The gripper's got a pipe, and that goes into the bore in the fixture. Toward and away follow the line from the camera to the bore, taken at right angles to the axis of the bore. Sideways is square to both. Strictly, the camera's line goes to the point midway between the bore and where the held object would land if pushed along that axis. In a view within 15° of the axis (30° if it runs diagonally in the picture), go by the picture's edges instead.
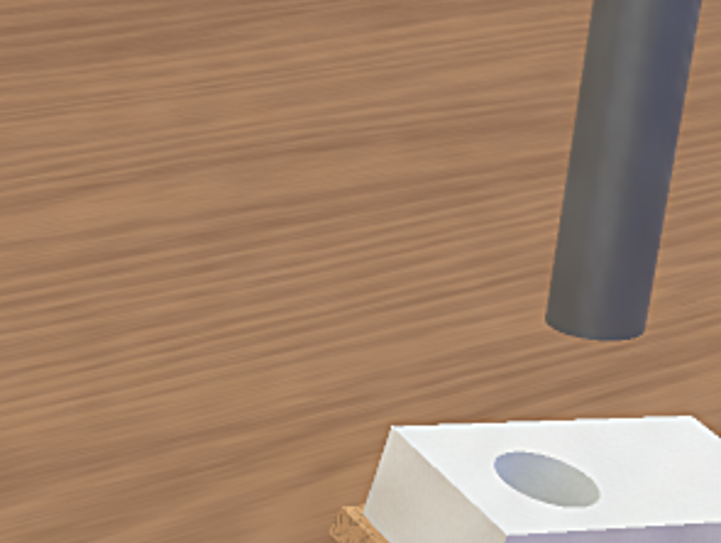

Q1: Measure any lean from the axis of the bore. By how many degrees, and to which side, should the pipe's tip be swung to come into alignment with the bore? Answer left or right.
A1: 11 degrees, left
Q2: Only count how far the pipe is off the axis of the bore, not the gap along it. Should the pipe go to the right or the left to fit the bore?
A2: It should go to the right.
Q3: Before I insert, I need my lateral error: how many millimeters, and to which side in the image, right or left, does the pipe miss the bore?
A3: 2 mm, left
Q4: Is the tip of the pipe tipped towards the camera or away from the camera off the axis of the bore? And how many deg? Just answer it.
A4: Towards, 1°
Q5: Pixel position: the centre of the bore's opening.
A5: (546, 479)
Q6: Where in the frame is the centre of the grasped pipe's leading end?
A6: (594, 323)
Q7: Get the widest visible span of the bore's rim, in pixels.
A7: 111 px
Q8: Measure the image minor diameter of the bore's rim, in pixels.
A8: 45 px
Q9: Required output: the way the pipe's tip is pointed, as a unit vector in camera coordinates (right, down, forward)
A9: [-0.02, 0.89, 0.45]
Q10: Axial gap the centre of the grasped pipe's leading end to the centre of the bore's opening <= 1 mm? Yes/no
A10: No
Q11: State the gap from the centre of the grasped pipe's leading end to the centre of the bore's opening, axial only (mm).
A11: 24 mm
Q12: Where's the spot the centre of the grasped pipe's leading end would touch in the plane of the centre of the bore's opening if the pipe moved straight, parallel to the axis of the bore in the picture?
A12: (537, 473)
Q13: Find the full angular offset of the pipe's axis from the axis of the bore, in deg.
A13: 11°
